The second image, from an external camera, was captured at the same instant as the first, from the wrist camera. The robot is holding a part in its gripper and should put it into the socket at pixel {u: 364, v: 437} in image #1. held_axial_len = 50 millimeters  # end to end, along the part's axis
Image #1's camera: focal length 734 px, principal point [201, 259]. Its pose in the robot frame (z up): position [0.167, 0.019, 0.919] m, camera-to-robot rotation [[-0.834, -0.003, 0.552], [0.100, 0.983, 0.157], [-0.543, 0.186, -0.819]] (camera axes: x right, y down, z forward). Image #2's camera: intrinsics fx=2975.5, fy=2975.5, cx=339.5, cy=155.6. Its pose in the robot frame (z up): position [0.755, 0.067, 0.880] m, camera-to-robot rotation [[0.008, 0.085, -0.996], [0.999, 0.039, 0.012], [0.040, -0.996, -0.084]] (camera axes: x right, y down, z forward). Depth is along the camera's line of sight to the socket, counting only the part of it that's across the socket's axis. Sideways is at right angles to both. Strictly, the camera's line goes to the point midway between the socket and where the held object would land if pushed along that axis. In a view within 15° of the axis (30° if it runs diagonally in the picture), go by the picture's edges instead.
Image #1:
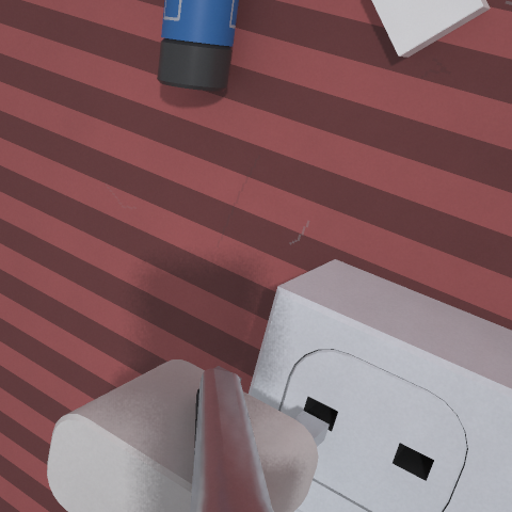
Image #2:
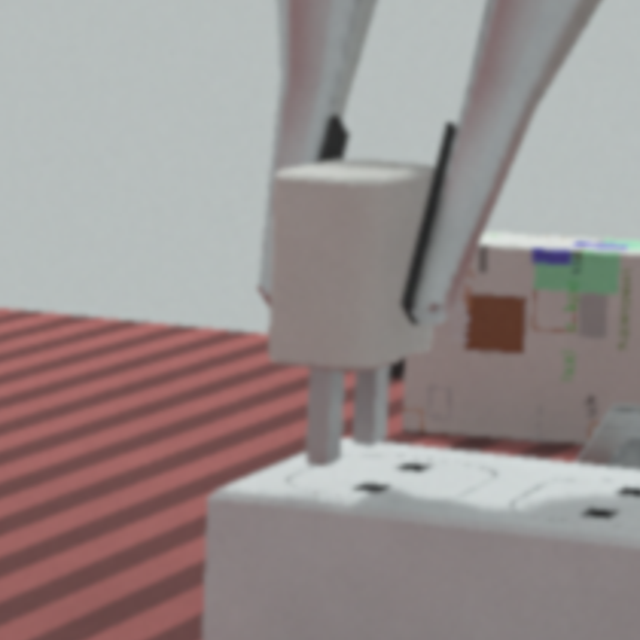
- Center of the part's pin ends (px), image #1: [270, 400]
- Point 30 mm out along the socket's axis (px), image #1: [305, 500]
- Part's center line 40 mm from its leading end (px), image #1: [164, 480]
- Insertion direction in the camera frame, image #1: [0.54, -0.19, 0.82]
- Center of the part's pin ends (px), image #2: [346, 453]
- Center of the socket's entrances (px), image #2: [392, 477]
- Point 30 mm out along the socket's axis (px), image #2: [399, 312]
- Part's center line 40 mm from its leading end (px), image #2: [356, 224]
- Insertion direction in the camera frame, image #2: [-0.04, 1.00, 0.08]
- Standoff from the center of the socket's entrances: 7.5 mm
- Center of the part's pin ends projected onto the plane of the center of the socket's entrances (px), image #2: [344, 495]
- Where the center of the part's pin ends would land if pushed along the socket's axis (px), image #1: [285, 389]
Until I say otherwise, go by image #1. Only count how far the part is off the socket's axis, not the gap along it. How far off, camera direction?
7.4 mm too far from the camera.
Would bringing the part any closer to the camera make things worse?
No
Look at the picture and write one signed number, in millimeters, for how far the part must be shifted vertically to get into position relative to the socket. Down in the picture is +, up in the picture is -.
+18.8 mm
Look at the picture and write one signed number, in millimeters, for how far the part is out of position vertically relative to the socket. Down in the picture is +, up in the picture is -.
-18.8 mm
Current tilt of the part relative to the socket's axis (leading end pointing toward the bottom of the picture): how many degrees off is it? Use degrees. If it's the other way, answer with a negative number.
0
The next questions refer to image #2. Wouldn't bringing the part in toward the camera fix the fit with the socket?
No
